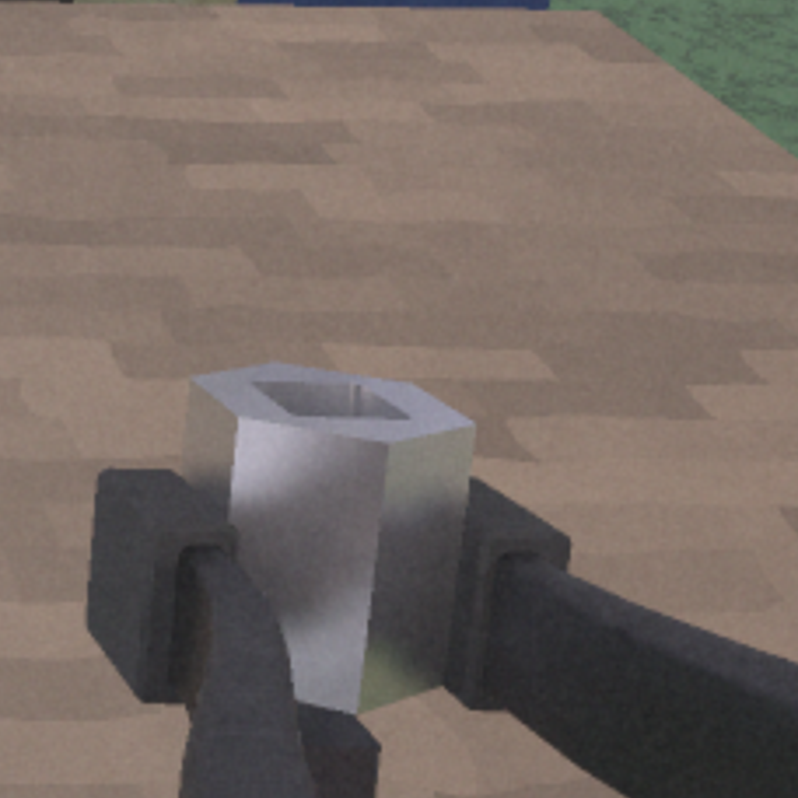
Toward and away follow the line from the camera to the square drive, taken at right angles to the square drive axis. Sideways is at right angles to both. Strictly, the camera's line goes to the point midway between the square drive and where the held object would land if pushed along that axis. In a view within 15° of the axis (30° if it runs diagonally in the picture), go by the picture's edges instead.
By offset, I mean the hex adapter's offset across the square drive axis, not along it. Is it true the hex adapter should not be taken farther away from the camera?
Yes

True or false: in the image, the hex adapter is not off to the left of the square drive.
False

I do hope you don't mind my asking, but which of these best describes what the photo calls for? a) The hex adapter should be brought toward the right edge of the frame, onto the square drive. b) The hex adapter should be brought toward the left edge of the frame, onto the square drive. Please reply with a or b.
a
